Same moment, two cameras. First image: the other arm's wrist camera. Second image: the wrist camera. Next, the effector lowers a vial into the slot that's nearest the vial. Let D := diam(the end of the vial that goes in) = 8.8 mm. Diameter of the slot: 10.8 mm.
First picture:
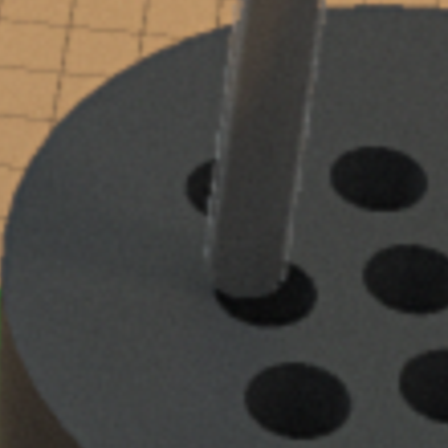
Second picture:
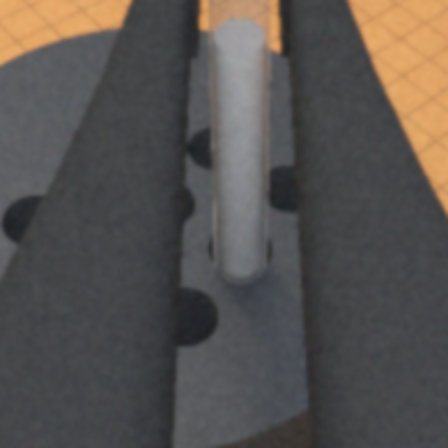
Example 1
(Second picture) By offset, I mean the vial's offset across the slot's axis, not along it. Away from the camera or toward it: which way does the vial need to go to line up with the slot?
away

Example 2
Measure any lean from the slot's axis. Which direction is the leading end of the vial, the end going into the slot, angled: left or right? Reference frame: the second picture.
right

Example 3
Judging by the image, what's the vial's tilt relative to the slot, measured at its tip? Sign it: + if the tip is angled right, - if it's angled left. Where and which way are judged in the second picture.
3°

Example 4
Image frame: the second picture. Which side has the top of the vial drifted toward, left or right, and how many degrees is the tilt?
Left, 3°
